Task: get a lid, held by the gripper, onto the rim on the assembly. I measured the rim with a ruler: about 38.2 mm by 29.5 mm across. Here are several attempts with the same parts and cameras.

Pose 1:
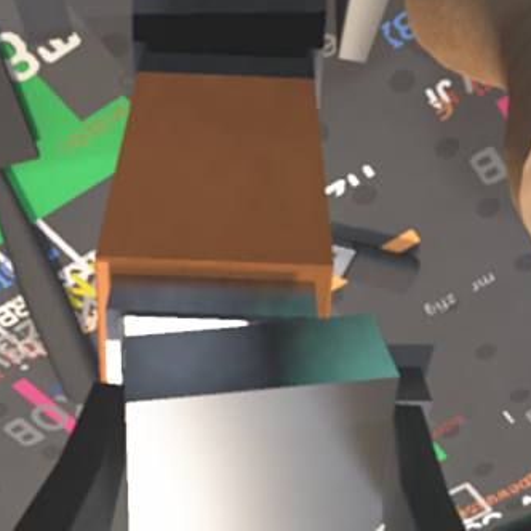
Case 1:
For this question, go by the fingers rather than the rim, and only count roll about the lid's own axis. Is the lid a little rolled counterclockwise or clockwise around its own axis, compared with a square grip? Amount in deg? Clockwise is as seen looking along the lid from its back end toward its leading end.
Counterclockwise, 1°
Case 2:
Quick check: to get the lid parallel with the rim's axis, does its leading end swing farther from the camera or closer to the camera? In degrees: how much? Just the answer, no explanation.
Closer, 6°
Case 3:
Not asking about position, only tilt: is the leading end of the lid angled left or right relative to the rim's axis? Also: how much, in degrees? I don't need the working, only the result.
Left, 10°
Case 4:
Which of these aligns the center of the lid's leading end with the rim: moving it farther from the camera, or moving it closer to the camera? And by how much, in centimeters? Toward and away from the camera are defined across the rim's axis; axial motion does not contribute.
Farther, 0.05 cm
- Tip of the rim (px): (209, 371)

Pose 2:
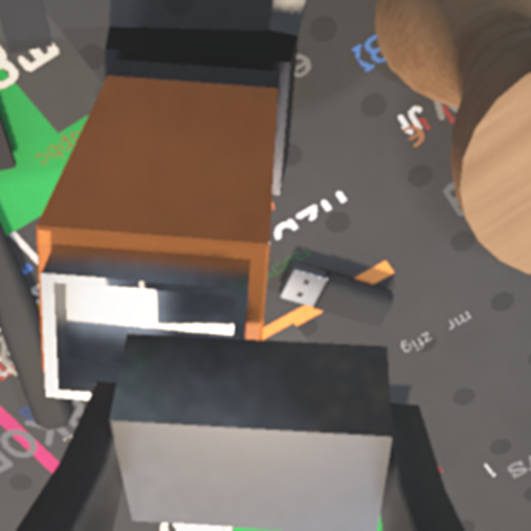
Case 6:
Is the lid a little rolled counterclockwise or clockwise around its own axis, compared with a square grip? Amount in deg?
Counterclockwise, 3°
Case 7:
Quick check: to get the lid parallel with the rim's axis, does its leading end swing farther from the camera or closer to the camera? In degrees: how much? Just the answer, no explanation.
Farther, 16°
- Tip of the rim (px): (143, 345)

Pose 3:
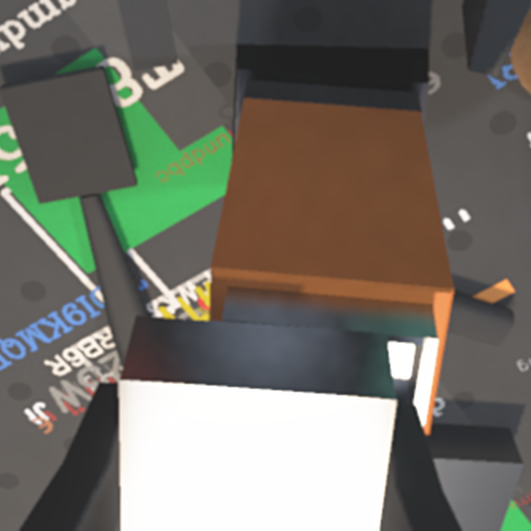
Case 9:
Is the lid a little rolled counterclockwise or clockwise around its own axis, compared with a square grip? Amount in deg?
0°
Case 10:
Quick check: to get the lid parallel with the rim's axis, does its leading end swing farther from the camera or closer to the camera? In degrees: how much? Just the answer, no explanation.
Closer, 1°
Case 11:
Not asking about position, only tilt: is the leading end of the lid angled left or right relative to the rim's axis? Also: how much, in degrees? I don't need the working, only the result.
Left, 2°
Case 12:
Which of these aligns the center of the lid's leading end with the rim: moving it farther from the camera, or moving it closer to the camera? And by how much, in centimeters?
Farther, 0.05 cm
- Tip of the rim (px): (323, 392)

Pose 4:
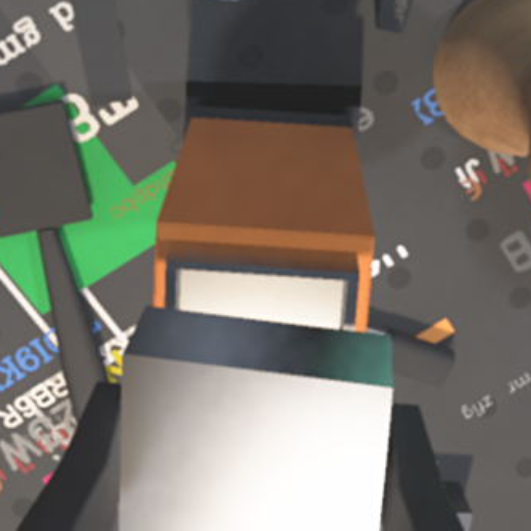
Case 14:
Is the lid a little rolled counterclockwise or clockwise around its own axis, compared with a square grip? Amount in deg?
0°
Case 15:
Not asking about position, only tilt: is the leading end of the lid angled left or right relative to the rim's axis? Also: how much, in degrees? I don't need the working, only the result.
Right, 5°
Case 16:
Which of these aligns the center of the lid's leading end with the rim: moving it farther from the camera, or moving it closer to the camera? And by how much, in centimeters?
Closer, 0.31 cm
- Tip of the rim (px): (258, 334)

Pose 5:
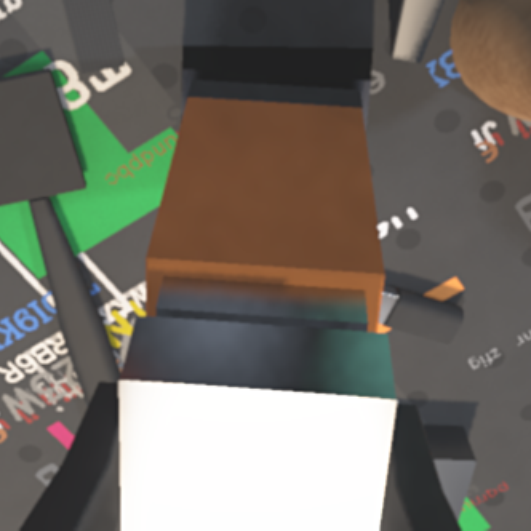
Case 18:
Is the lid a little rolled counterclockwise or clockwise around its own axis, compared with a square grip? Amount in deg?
0°
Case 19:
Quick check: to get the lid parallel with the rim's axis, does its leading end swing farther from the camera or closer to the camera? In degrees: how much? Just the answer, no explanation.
0°
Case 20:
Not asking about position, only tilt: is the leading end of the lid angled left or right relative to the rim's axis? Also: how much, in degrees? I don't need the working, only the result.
0°
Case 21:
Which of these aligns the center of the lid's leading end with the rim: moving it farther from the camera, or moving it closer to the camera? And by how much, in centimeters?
0.00 cm
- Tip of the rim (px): (257, 379)

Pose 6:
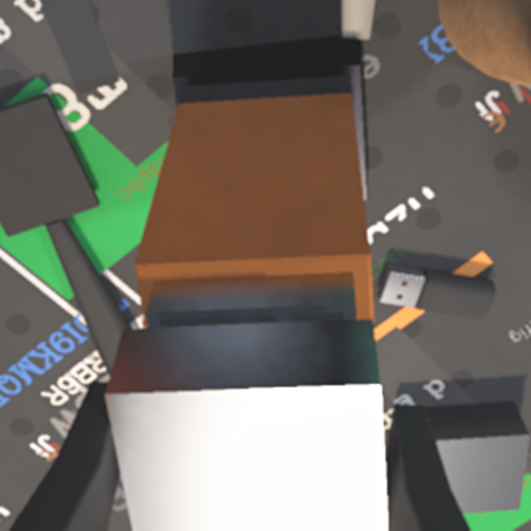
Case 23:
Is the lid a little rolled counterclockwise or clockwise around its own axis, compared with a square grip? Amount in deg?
Counterclockwise, 8°
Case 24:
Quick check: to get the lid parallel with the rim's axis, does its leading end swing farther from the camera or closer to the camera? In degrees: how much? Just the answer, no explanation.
0°
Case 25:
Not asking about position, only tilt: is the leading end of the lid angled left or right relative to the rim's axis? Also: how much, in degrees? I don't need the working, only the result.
0°
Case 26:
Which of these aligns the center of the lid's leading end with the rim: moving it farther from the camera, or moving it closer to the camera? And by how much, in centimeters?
Closer, 0.05 cm
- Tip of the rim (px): (257, 372)

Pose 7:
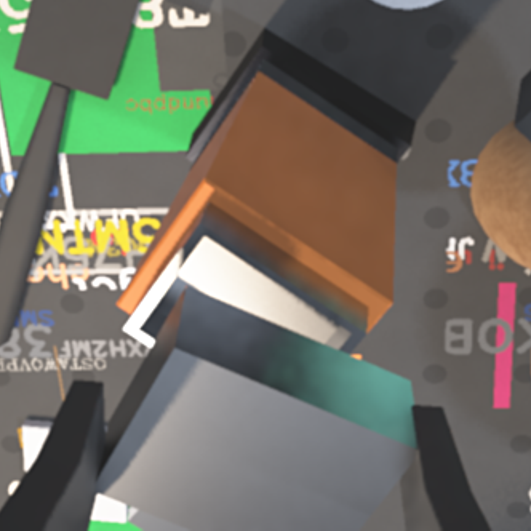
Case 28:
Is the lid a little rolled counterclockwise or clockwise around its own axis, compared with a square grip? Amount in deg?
Clockwise, 23°
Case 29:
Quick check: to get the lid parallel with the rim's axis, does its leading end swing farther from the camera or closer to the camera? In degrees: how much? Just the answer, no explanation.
Farther, 5°
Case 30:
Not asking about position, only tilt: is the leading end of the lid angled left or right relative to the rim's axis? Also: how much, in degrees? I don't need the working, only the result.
Left, 8°
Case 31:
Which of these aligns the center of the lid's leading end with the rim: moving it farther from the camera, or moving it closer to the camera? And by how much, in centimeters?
Closer, 0.32 cm
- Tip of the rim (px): (242, 331)

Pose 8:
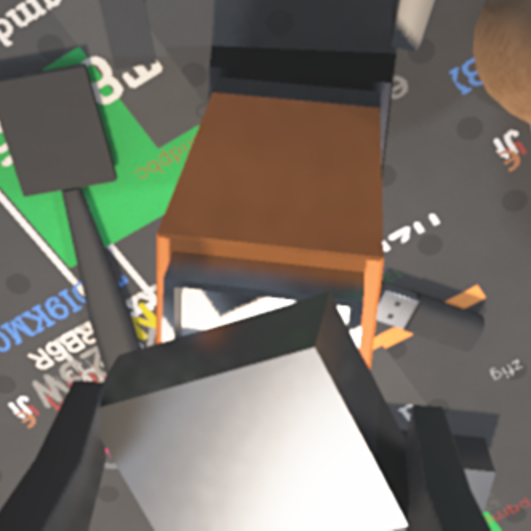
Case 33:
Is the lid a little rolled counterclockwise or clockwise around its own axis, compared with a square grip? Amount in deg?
Counterclockwise, 30°
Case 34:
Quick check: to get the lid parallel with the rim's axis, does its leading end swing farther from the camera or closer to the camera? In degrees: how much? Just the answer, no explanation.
Closer, 2°
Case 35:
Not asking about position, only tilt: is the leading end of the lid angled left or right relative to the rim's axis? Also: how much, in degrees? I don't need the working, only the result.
Right, 7°
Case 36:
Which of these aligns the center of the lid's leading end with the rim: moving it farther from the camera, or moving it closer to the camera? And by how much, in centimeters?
Farther, 0.04 cm
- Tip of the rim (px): (258, 352)
